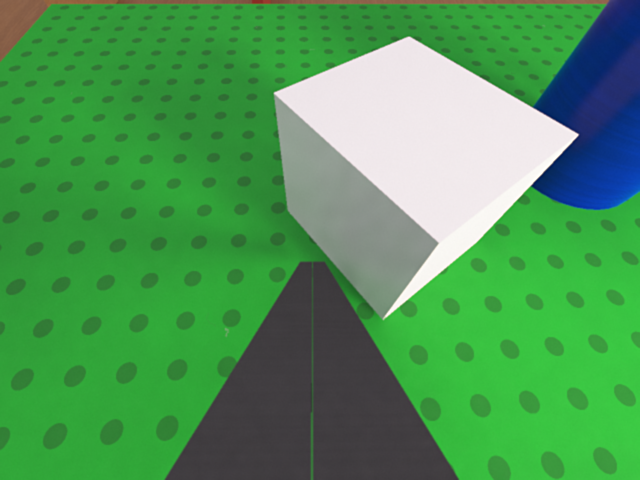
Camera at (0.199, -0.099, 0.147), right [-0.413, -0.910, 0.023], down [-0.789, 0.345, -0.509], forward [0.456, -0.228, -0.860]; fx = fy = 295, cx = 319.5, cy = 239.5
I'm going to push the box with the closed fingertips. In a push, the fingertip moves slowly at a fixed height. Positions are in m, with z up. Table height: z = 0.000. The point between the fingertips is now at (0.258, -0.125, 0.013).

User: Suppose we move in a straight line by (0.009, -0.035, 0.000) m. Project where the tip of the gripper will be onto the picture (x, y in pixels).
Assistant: (364, 229)

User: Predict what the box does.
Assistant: It slides along with almost no turn.

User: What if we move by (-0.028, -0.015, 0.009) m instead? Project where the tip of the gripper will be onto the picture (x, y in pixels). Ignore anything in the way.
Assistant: (368, 296)

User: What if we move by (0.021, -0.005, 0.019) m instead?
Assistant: (304, 209)

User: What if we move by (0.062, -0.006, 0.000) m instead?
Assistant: (280, 176)

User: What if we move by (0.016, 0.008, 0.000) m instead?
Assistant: (285, 245)
